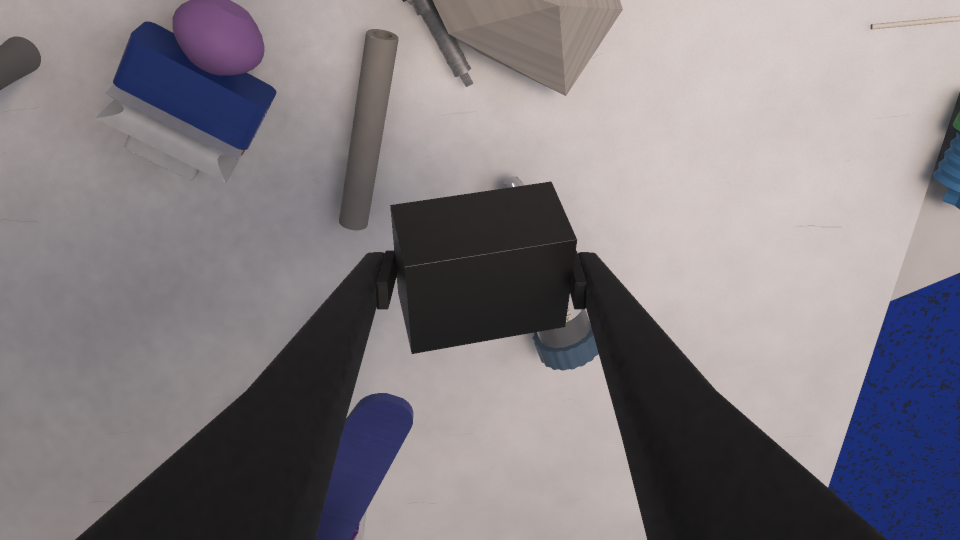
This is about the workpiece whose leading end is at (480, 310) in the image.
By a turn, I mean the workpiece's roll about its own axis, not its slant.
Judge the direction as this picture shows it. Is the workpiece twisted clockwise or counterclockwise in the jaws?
counterclockwise
